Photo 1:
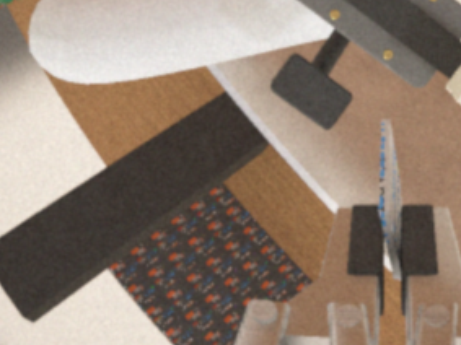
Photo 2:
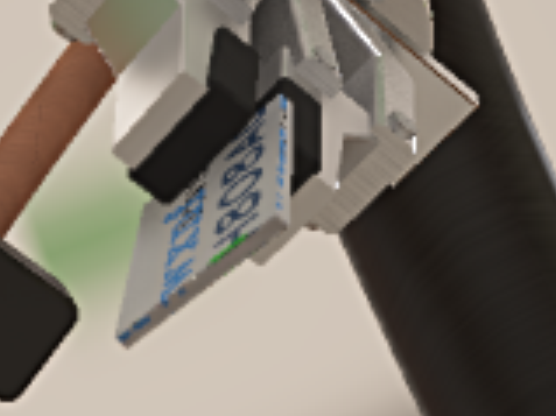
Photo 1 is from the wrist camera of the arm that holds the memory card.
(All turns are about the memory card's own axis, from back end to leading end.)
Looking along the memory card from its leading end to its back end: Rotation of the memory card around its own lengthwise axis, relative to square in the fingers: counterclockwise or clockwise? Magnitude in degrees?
clockwise, 7.2°
